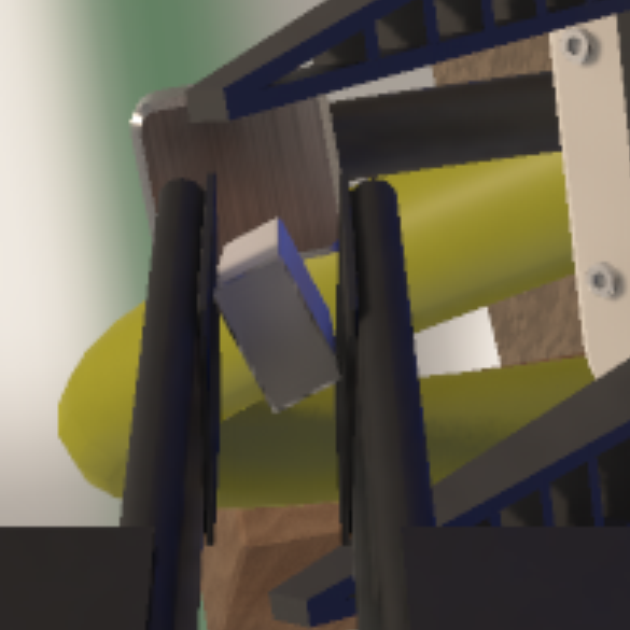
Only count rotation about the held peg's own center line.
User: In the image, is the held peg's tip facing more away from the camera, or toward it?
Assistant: Away

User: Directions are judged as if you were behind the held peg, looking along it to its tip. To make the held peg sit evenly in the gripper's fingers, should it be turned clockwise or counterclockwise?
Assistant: Clockwise
